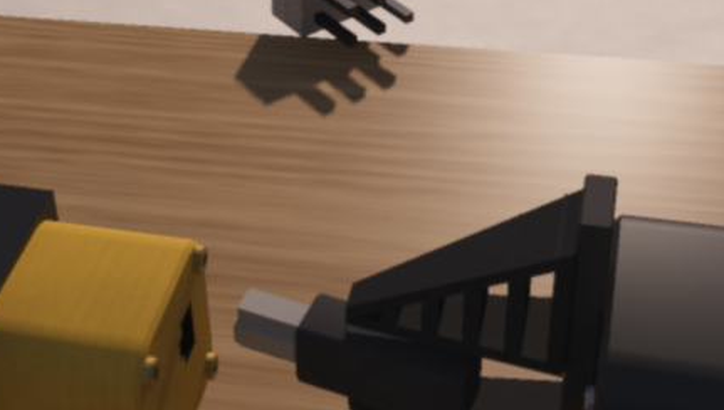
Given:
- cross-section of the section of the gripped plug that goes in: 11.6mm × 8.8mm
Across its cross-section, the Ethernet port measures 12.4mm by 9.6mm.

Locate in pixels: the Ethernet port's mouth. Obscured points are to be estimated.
[188, 333]
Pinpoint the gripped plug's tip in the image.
[244, 316]
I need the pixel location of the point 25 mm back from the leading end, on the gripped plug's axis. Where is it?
[351, 350]
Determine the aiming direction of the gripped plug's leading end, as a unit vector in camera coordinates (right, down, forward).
[-0.88, -0.23, 0.41]
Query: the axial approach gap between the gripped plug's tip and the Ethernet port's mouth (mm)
7.9 mm
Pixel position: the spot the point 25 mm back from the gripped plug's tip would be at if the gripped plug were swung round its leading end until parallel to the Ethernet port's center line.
[358, 333]
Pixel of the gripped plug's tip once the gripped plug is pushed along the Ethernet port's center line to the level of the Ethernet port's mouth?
[209, 311]
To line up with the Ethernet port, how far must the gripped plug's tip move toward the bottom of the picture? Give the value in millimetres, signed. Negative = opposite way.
+5.2
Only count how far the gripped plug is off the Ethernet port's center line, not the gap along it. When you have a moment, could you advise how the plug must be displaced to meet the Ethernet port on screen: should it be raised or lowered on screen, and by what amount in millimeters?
Lowered, 5.2 mm
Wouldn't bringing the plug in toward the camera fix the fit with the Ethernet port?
Yes
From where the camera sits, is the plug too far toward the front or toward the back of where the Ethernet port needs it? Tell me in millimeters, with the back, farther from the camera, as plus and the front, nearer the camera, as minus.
+14.6 mm
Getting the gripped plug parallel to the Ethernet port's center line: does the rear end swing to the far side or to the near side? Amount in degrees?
far side, 7°
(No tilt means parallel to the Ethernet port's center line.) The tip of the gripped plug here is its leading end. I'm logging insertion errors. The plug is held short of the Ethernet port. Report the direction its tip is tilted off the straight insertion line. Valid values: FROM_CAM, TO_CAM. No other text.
FROM_CAM
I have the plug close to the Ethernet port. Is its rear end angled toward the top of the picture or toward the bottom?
Bottom
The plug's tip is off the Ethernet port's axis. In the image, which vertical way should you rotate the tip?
Down
